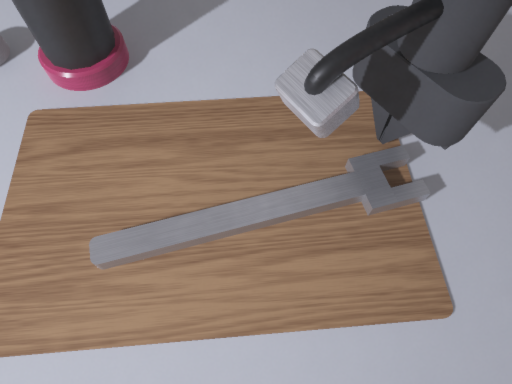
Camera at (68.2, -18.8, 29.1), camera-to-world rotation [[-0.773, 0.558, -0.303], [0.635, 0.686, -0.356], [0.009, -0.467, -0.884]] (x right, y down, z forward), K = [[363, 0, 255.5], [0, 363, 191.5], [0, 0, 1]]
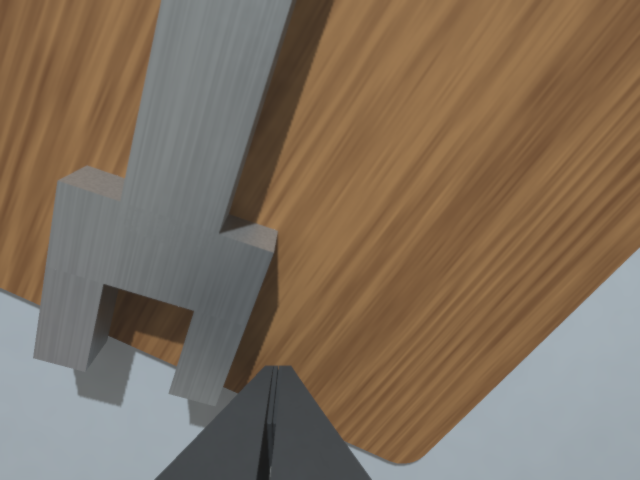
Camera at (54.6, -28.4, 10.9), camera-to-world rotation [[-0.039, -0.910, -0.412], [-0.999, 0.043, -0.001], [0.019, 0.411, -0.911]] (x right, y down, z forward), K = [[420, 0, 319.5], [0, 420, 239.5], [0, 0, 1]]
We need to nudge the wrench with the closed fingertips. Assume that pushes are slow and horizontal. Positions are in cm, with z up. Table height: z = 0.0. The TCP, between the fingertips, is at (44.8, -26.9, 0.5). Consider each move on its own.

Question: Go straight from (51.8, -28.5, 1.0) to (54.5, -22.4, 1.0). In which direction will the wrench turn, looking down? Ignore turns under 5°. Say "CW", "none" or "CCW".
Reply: CW

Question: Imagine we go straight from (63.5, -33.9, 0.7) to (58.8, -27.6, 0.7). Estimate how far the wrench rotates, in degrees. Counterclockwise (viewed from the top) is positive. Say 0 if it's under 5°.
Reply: 12

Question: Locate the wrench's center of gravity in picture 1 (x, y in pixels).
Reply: (278, 207)

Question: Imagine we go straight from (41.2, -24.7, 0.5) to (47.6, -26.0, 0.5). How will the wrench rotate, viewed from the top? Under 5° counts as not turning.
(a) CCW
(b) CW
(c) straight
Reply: c

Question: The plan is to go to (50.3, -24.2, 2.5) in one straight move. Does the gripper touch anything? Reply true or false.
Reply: true

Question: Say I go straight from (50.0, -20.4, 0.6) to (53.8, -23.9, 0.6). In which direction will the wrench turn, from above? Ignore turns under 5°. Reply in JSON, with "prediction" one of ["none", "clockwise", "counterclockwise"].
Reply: {"prediction": "none"}
